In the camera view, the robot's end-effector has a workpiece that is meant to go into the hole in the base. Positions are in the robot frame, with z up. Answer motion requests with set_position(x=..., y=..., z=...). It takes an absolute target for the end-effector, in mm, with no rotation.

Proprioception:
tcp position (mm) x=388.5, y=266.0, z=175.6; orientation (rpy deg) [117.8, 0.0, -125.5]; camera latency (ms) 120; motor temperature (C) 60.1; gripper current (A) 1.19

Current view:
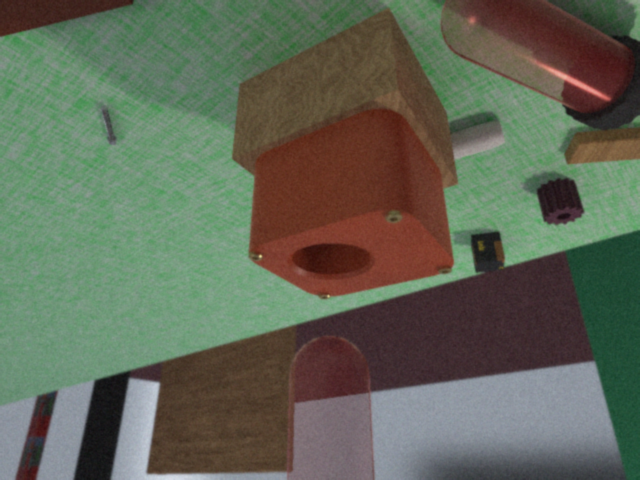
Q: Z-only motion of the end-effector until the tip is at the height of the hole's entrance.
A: set_position(x=388.5, y=266.0, z=145.5)

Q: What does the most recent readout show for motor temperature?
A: 60.1 C

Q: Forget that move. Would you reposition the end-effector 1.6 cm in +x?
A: set_position(x=404.5, y=266.0, z=175.6)
